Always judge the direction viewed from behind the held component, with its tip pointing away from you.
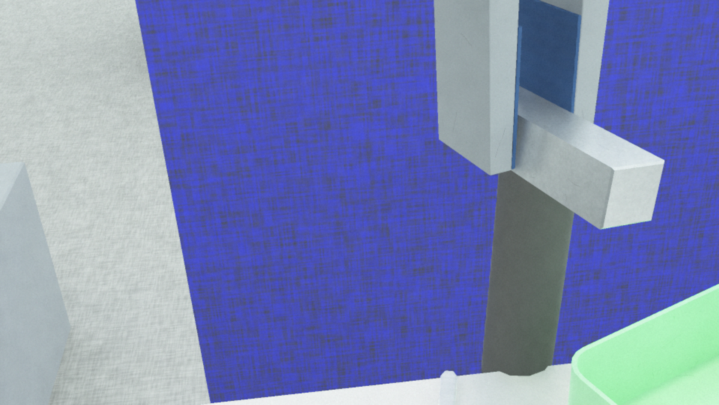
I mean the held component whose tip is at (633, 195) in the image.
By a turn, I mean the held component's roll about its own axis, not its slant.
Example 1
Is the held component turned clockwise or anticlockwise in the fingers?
Anticlockwise
